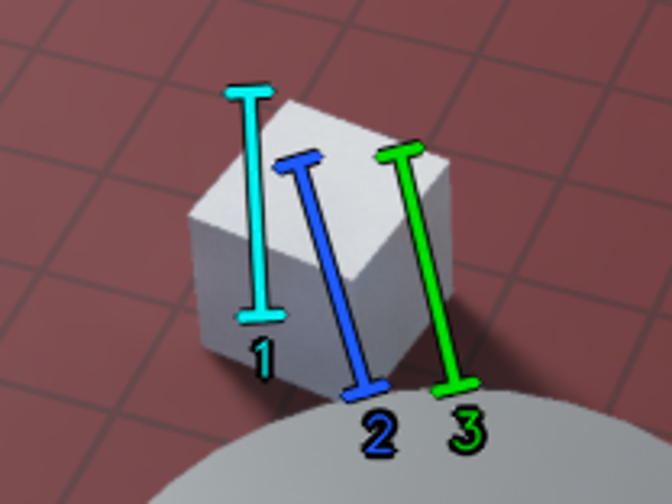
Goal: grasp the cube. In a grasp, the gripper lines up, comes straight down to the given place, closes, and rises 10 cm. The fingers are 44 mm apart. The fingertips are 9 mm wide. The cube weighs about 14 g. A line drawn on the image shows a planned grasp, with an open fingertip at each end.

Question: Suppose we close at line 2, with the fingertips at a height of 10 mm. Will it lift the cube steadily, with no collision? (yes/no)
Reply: yes
